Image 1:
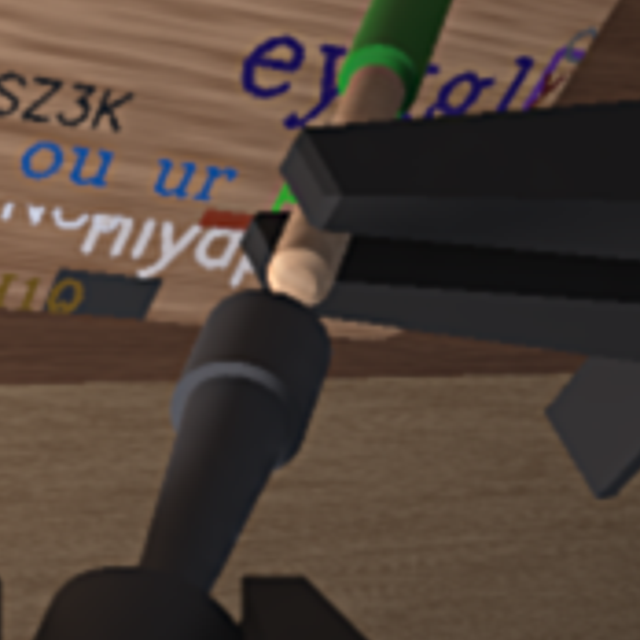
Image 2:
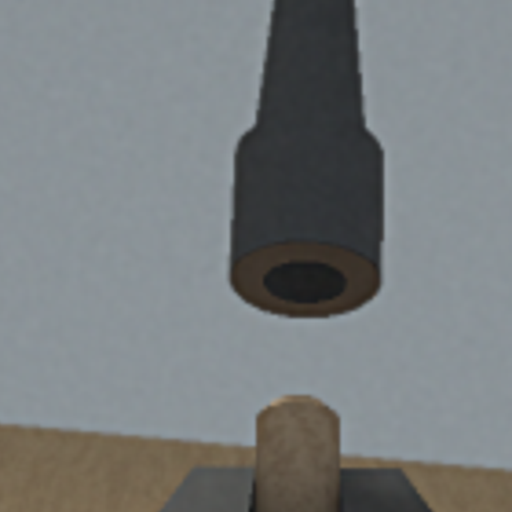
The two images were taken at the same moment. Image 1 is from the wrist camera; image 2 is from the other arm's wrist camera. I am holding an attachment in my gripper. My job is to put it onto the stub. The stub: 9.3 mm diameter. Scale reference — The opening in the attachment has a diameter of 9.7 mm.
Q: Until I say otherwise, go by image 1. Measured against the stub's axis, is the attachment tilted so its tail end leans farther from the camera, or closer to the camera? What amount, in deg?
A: 1.1 degrees closer
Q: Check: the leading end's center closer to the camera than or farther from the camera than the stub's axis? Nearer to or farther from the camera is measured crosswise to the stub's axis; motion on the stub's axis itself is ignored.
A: Closer
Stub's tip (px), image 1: (296, 284)
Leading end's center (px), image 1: (267, 344)
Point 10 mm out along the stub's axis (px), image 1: (280, 324)
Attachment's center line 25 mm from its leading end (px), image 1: (221, 458)
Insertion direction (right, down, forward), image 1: [0.31, -0.69, 0.65]
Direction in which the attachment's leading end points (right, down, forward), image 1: [0.29, -0.68, 0.67]
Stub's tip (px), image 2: (297, 405)
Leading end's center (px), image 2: (305, 282)
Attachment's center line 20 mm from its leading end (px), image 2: (309, 136)
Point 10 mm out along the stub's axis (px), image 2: (298, 326)
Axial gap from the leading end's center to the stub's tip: 16.1 mm
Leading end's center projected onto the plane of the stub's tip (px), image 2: (304, 408)
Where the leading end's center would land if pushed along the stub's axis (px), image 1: (294, 278)
